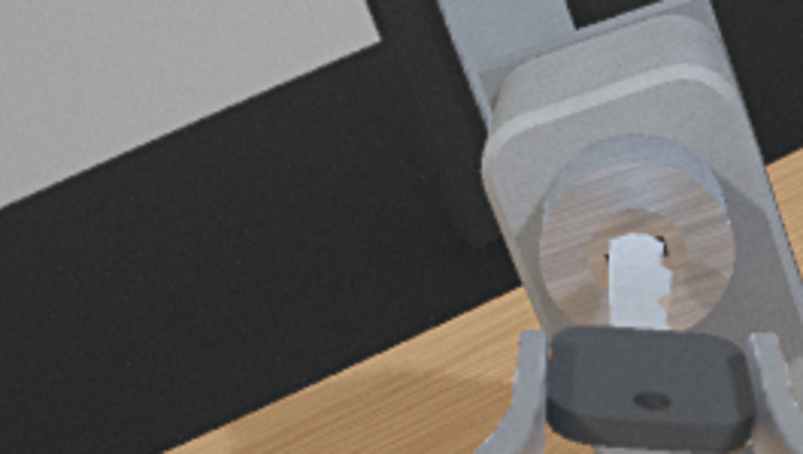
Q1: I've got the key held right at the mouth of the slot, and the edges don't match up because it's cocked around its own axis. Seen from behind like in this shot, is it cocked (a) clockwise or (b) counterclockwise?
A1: a
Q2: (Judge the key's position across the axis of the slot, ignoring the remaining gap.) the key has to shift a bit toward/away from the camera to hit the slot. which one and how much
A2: away, 4.5 mm
